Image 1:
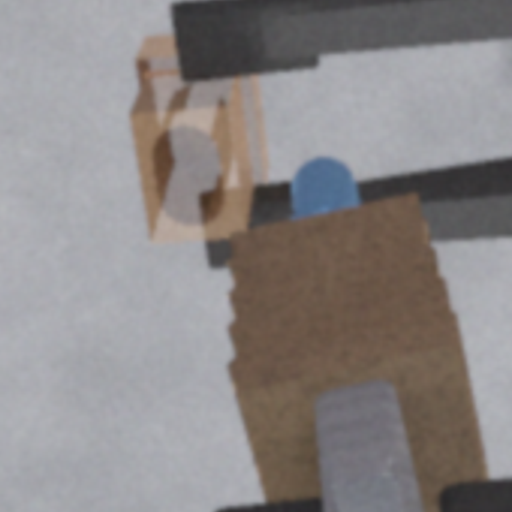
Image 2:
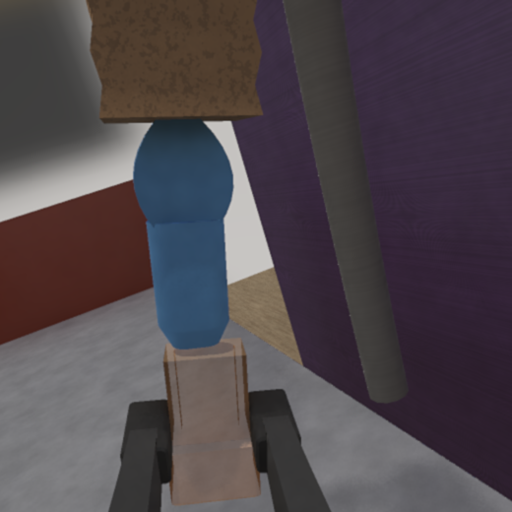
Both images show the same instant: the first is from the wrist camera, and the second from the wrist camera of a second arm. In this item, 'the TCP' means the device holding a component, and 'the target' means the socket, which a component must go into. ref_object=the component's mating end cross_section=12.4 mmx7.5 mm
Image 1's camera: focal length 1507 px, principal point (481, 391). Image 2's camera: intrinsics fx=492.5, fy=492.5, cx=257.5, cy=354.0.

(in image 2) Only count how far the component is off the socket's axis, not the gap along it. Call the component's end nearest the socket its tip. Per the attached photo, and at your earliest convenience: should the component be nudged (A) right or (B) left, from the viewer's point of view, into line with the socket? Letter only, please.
A
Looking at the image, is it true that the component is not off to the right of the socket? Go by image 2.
Yes
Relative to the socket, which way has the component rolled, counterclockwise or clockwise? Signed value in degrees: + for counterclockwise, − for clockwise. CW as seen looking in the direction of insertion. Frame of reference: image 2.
7
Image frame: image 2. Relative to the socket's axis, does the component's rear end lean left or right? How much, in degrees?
0°
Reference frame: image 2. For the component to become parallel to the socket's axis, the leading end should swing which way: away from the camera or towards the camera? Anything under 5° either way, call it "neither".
neither
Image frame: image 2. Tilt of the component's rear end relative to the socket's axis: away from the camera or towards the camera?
towards
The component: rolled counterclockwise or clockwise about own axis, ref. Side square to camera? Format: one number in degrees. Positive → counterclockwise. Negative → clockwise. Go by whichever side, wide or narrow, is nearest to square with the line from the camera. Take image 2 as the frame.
6
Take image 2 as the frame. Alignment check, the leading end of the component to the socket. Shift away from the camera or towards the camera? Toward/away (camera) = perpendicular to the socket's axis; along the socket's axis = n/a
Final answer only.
away
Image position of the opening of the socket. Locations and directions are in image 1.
(188, 176)
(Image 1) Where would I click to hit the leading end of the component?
(326, 195)
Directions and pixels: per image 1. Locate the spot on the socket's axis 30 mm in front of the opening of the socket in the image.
(163, 268)
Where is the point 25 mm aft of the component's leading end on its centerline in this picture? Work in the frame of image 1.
(339, 272)
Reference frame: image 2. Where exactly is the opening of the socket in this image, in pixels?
(204, 349)
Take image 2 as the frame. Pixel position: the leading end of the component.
(195, 342)
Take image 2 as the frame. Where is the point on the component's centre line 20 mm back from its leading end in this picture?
(186, 228)
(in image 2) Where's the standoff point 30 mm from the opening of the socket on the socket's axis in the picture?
(192, 203)
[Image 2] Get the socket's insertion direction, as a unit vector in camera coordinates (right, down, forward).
[0.04, 0.94, 0.34]
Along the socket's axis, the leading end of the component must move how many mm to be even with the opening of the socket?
7.1 mm
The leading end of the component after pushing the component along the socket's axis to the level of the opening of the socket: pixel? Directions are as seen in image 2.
(199, 379)
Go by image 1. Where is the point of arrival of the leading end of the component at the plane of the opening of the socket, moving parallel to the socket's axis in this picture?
(327, 176)
